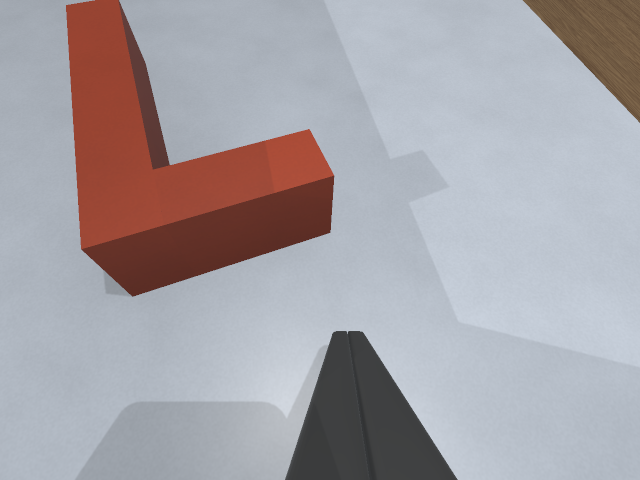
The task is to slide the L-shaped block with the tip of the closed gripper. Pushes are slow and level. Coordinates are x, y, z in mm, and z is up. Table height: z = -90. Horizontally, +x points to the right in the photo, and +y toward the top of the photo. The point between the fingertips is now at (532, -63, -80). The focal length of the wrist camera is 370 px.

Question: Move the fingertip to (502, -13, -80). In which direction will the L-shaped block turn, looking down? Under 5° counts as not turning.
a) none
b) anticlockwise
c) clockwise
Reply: b

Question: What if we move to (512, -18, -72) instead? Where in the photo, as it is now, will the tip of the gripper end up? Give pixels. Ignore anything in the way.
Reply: (273, 180)

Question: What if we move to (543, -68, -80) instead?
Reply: (394, 366)

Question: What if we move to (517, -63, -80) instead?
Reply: (286, 343)
